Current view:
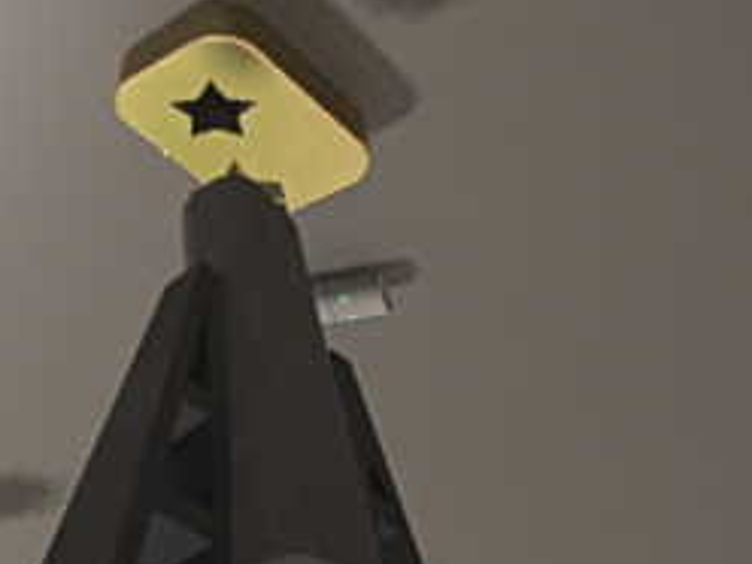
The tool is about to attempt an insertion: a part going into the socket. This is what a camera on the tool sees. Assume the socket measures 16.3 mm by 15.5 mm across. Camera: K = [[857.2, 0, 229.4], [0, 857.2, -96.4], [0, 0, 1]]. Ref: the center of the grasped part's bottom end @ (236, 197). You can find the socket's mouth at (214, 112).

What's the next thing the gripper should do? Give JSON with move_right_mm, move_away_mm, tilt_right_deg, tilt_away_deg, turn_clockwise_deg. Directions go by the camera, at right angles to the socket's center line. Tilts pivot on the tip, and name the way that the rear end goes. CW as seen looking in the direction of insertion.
{"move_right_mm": -4.8, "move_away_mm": -2.3, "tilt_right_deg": -7, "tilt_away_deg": 19, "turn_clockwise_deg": -2}
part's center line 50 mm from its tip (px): (278, 472)
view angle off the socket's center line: 49°
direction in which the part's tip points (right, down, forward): [-0.09, -0.29, 0.95]
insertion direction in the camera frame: [0.05, -0.57, 0.82]
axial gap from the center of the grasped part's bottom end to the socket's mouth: 16 mm
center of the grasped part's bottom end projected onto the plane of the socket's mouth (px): (239, 122)
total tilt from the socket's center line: 20°
